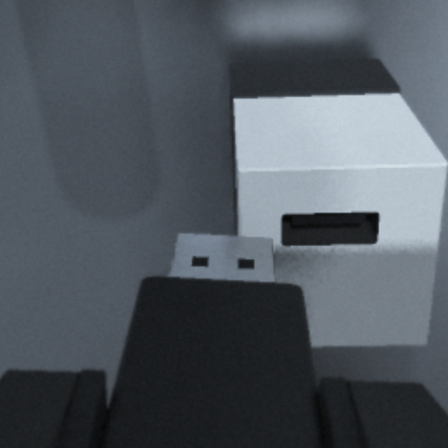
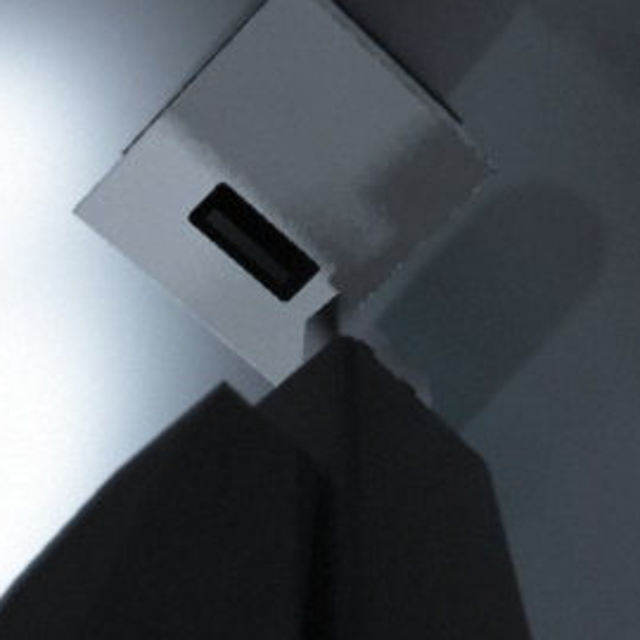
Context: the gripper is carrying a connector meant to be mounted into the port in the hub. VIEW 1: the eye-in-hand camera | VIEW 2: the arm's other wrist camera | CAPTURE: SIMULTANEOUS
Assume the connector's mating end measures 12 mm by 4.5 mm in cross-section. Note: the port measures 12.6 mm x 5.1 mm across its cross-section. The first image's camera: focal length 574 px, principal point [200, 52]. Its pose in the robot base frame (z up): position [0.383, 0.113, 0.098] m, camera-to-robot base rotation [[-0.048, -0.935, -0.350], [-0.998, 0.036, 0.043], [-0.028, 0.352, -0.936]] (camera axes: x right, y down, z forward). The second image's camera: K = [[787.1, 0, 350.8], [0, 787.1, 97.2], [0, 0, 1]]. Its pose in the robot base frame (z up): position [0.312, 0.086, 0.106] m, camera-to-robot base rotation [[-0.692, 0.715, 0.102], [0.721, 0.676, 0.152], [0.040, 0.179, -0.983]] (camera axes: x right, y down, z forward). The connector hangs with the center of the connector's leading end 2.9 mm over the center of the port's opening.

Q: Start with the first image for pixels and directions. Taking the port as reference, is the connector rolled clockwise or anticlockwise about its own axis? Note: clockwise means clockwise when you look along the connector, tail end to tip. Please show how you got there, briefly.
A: Across its tip, its midline runs from [177, 247] to [271, 252]
Matched to the port, that would run from [177, 249] to [271, 250]
So it's rolled about 3° clockwise
Final answer: clockwise
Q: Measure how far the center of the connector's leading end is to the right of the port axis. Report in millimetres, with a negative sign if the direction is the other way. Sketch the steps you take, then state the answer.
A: Tip at [224, 249], port at [329, 229]
Gap along the axis ≈ 2.9 mm
Pushed straight in, it lands at [223, 234]
Its miss has a component of 105.6 px to the left
Scale that way ≈ 7.68 px/mm
Offset = 105.6 / 7.68 = 13.8 mm
Final answer: -13.8
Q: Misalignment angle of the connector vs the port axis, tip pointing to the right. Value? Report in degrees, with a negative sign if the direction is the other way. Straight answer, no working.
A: 2
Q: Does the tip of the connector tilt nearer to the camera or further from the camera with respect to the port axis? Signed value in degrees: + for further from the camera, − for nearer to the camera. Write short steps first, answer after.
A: If it were straight, the connector would be seen about 40° from end-on
It's seen about 35° from end-on
Its tail end leans 40 - 35 = 5° nearer to the camera, so its tip points further from the camera
Final answer: 5
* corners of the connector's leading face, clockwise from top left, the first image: [177, 231], [272, 236], [271, 267], [177, 262]
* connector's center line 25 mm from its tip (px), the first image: [214, 428]
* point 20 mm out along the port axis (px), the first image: [367, 360]
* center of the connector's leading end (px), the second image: [366, 348]
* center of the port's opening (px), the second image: [254, 243]
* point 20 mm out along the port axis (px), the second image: [230, 349]
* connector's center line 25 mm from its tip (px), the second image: [379, 581]
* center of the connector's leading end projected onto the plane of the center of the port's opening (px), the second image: [364, 333]
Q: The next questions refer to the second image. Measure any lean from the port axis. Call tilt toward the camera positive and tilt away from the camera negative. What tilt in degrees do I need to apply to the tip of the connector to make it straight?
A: -5°
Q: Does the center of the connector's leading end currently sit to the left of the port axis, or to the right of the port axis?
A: right
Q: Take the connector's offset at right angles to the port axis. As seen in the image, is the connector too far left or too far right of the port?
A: Too far right
